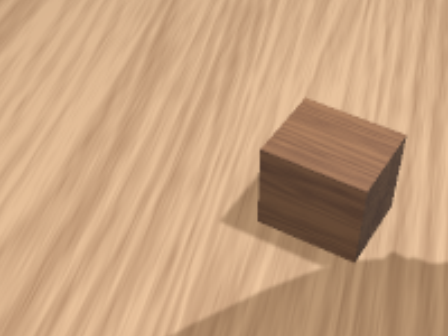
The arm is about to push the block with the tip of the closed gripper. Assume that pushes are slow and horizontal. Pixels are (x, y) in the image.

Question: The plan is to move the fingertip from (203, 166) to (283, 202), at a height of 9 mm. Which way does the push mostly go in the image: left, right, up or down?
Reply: right

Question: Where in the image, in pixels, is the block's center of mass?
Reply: (329, 179)

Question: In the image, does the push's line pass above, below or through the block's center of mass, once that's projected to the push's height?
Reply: Below it

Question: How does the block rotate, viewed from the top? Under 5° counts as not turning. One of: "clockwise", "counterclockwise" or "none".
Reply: counterclockwise
